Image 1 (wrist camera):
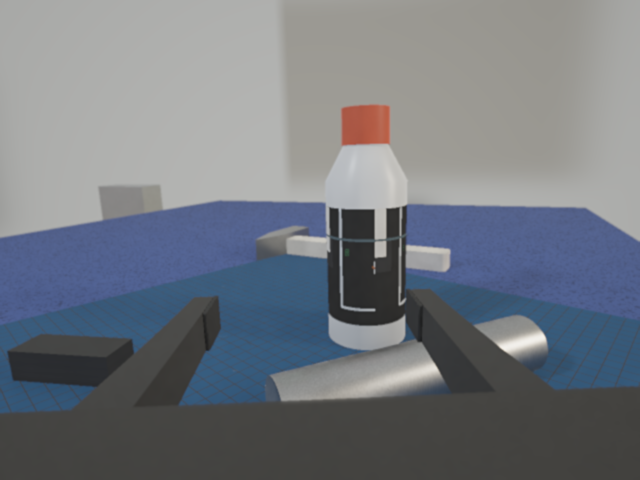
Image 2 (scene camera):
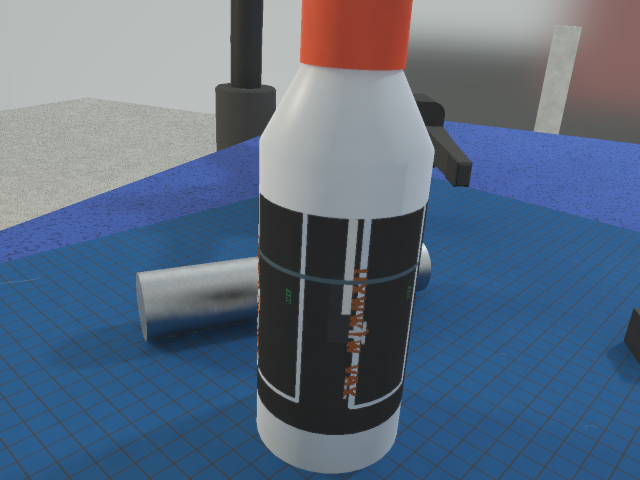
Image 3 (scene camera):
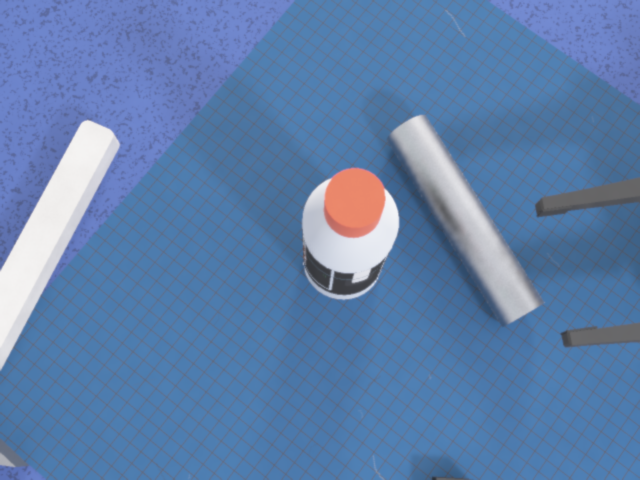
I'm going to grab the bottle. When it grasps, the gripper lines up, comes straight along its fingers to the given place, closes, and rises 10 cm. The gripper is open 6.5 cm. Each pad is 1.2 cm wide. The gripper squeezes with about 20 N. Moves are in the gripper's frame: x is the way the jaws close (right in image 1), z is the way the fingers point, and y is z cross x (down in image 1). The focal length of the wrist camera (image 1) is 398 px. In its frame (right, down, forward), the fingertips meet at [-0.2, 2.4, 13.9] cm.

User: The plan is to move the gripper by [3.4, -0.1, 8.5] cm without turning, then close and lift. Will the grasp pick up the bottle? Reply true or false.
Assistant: false

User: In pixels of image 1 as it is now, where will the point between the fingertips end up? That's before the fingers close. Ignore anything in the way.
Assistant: [371, 249]

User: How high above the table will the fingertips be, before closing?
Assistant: 6.0 cm
